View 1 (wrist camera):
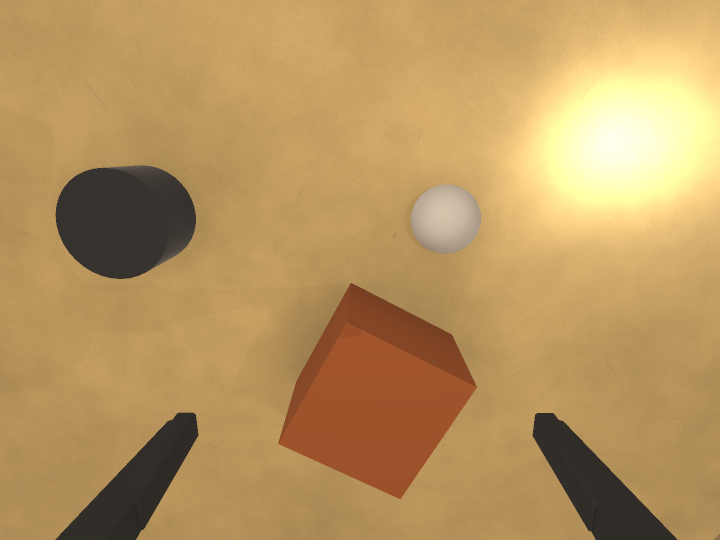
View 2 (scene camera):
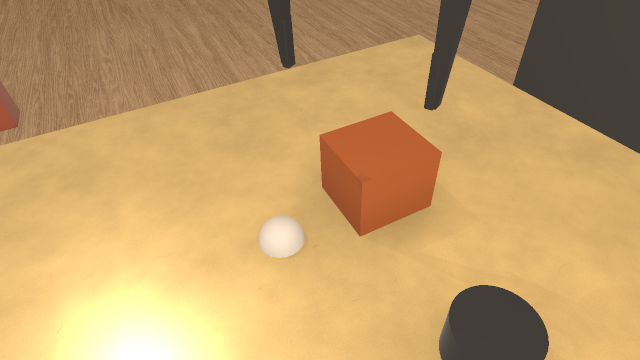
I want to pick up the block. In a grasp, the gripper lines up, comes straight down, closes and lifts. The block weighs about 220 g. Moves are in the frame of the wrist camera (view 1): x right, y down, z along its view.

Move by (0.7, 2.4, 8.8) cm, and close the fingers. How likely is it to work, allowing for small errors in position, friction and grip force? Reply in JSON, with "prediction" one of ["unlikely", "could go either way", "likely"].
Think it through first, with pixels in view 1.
Open fingertips: (285, 407) and (472, 407)
Their height above the table: 5.0 cm
Way in: clear.
The fingers overlap it by 0.6 cm from their tips.
Width at the pads: 7.5 cm
Once gripped, the pads press on it about 25° from head-on.
Weight: about 220 g
Center of mass: (373, 383), 0.1 cm horizontally from the middle of where it's gripped
The pads can hold that.
Answer: {"prediction": "likely"}
